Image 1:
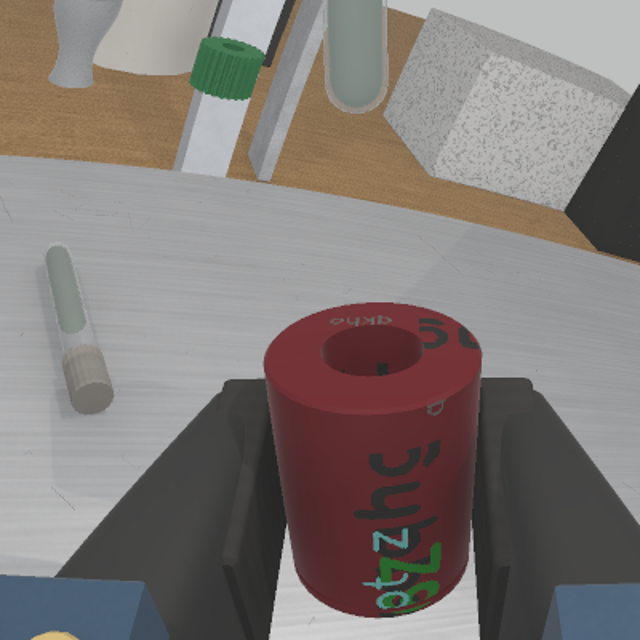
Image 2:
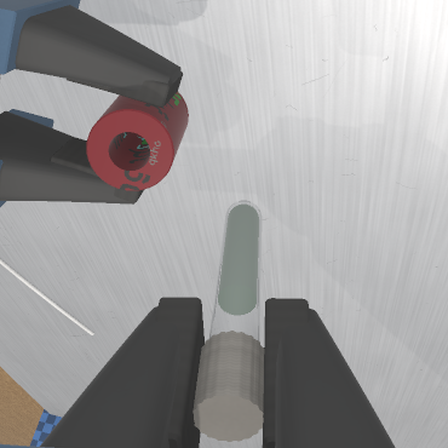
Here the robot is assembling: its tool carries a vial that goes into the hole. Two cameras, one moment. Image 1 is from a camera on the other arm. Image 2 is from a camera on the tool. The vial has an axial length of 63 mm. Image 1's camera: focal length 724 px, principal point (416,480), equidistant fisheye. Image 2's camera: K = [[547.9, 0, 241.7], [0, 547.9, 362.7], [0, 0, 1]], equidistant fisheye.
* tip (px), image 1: (357,112)
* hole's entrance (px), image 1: (372,348)
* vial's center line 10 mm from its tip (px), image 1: (355,41)
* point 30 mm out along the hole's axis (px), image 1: (363,67)
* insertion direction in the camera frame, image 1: [0.00, 0.76, 0.65]
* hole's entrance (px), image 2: (129,151)
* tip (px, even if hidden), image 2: (244,210)
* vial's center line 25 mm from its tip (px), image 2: (239,269)
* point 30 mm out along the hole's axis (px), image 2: (100,203)
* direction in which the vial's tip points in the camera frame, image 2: [0.04, -0.69, 0.72]
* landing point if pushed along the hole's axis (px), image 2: (246,176)
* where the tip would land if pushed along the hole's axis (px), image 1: (361,242)

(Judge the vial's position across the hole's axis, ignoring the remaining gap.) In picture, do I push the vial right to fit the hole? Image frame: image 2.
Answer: No

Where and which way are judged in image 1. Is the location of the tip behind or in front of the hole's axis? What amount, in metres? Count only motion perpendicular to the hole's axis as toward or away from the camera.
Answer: 0.0316 m behind

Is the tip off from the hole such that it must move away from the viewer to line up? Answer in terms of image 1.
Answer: no
